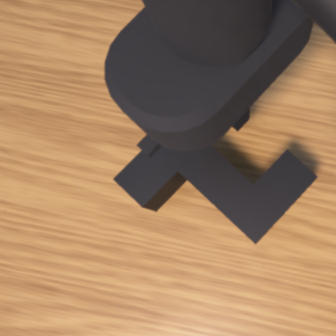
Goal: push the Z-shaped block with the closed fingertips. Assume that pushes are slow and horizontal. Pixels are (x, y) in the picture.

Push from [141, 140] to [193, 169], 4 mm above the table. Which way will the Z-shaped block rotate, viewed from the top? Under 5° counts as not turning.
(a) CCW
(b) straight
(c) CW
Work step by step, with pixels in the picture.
In the picture, it goes mostly right.
The center of mass is at [218, 182].
The push's line passes through the center of mass.
Pushing right, through the center of mass, slides it with almost no turn.
Answer: b
